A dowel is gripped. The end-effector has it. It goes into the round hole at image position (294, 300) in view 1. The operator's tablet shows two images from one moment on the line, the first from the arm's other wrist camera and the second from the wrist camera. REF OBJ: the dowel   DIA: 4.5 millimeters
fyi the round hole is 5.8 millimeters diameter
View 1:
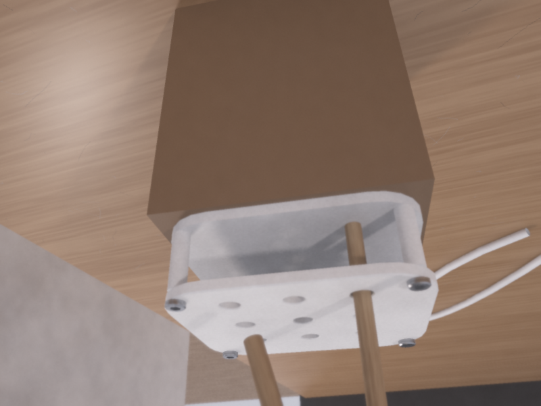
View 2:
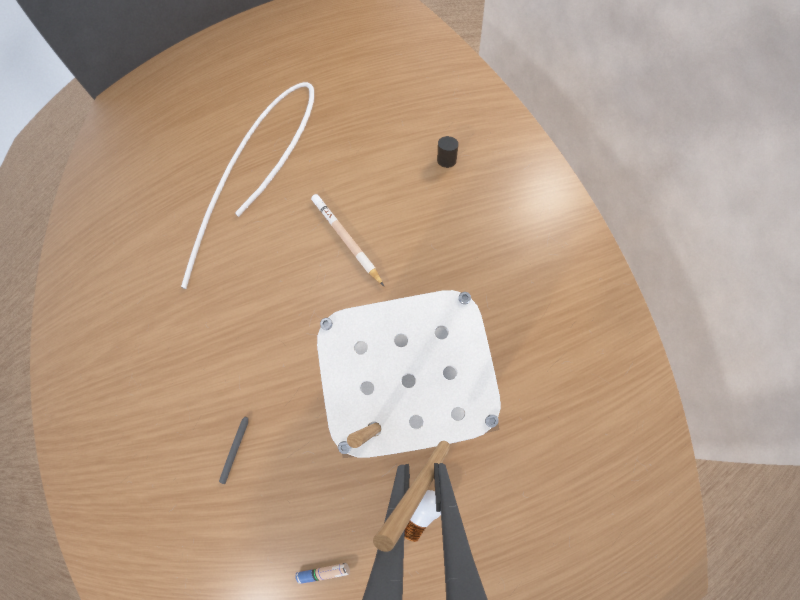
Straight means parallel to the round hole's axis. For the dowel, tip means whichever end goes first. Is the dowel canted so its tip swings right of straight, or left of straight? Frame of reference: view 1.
Left

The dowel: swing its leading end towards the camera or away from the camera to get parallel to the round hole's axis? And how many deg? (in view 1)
Towards, 13 degrees

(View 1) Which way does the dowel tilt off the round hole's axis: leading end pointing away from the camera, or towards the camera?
Away

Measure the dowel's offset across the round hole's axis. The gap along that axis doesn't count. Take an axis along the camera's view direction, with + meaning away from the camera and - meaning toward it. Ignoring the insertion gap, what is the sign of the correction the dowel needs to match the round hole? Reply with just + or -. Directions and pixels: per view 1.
+

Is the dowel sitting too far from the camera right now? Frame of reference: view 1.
No
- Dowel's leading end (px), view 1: (253, 339)
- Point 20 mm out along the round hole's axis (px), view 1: (298, 382)
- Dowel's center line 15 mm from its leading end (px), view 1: (271, 403)
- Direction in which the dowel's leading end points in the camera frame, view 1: [-0.27, -0.67, 0.69]
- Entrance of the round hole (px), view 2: (416, 422)
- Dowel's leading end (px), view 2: (444, 446)
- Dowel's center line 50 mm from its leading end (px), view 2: (400, 517)
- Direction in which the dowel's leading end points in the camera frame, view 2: [0.32, 0.07, 0.95]
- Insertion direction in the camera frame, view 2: [0.06, 0.30, 0.95]
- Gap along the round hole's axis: 12 mm
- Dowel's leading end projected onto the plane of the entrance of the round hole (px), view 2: (441, 442)
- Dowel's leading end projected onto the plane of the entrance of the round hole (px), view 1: (252, 289)

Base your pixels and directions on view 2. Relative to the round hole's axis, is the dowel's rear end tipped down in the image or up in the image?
Down

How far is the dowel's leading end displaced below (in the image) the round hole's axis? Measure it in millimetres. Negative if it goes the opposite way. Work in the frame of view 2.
8

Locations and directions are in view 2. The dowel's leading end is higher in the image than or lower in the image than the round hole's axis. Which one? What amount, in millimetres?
Lower, 8 mm
